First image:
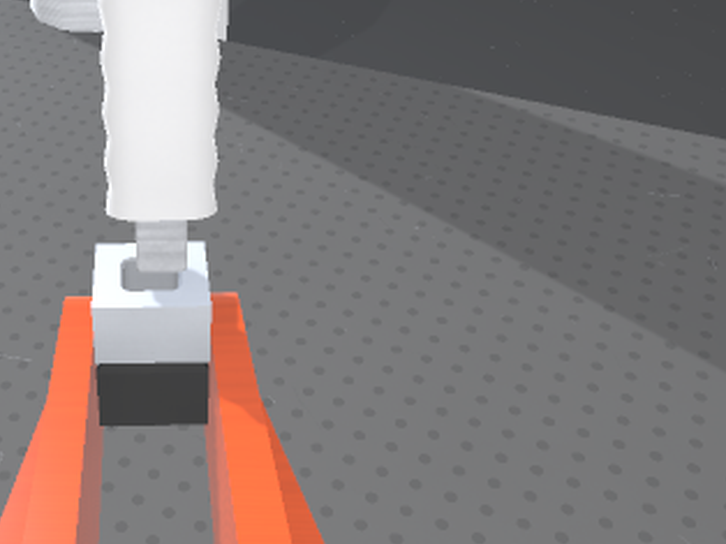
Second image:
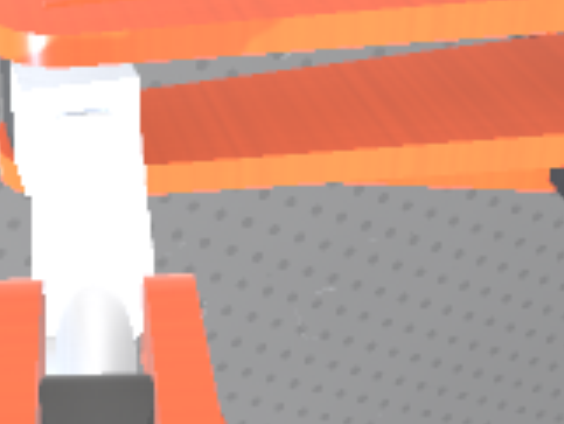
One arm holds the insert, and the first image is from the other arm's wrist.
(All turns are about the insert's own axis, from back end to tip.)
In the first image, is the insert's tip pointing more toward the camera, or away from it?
away
